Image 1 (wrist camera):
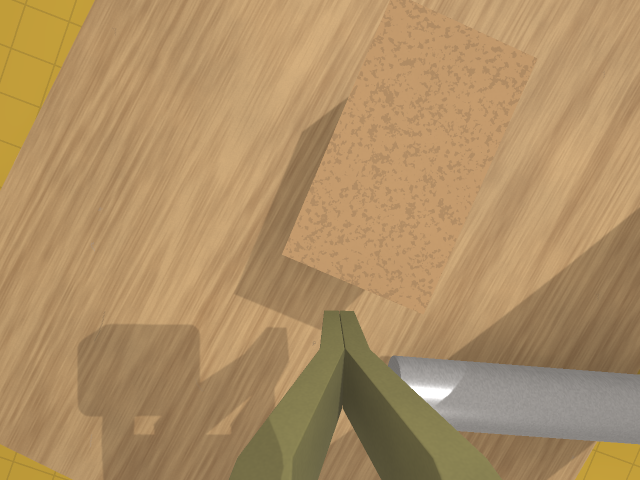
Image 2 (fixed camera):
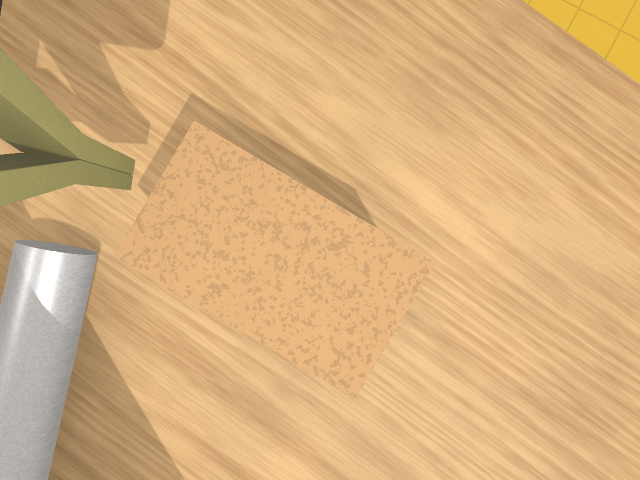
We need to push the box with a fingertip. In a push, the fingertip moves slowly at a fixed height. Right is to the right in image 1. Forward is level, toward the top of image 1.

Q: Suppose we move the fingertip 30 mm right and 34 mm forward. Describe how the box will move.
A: It slides, and turns counterclockwise by about 20° (seen from above).

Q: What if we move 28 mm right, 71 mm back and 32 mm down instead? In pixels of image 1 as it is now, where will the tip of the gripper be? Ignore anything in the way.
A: [391, 461]

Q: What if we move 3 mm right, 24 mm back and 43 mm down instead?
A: [337, 355]

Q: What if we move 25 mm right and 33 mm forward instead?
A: [406, 247]

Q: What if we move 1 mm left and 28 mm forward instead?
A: [336, 263]

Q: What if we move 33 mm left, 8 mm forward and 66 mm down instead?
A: [271, 284]

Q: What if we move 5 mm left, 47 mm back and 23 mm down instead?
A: [322, 423]

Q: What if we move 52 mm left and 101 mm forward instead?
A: [191, 58]
